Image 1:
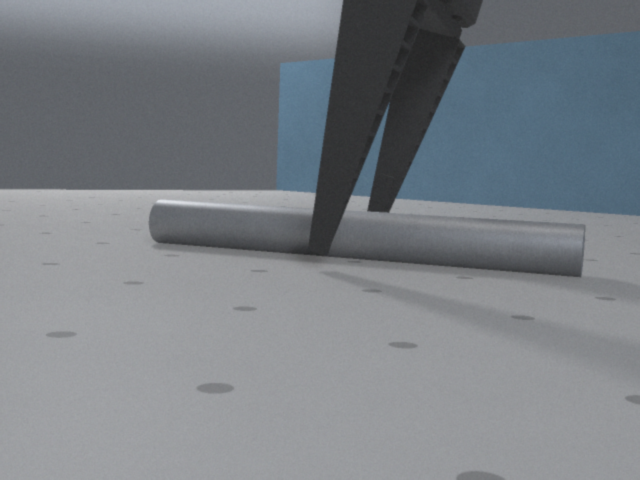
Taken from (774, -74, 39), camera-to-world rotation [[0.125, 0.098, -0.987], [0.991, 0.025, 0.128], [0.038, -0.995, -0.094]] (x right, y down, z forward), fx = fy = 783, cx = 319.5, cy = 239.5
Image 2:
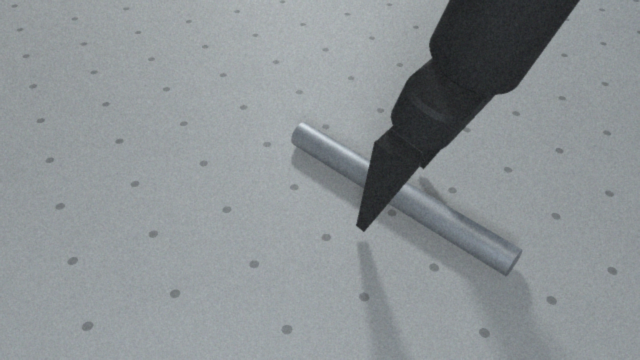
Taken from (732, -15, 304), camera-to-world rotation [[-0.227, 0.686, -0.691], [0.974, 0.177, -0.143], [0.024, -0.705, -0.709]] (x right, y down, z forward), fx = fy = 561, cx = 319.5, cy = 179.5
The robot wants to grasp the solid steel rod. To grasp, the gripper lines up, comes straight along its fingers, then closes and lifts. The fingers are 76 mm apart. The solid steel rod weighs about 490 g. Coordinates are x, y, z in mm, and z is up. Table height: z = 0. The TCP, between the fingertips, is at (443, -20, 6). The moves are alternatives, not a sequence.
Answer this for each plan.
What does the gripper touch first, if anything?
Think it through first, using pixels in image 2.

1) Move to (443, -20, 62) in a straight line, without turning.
Path of the gripper's tip: (392, 194) to (402, 137)
Height above the table: 6 mm to 62 mm
Nothing is in the way.
Answer: Nothing

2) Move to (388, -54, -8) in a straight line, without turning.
Path of the gripper's tip: (392, 194) to (359, 152)
Height above the table: 6 mm to -8 mm
After 25 mm, a finger hits the table at (352, 209).
Answer: The table

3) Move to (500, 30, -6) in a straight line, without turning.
Path of the gripper's tip: (392, 194) to (453, 281)
Height above the table: 6 mm to -6 mm
After 34 mm, a finger hits the table at (391, 270).
Answer: The table
